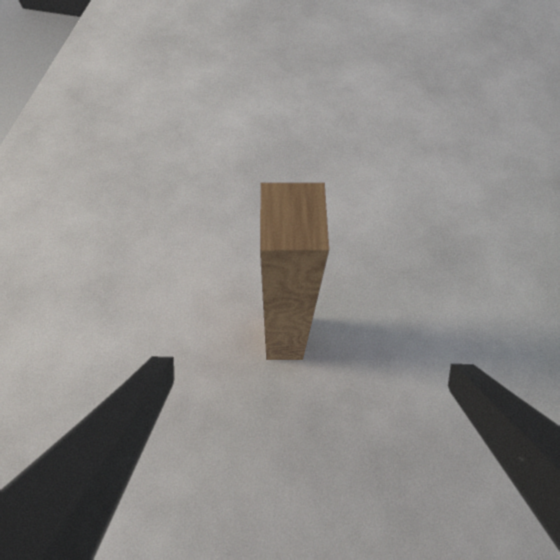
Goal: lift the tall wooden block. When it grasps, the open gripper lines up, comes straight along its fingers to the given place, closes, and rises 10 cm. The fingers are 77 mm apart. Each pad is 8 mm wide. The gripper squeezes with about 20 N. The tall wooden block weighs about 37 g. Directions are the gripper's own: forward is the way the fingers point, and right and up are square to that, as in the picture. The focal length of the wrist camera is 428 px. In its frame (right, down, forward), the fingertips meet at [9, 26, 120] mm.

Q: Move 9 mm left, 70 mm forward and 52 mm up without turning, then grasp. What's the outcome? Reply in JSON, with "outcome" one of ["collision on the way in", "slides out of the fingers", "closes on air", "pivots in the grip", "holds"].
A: {"outcome": "holds"}
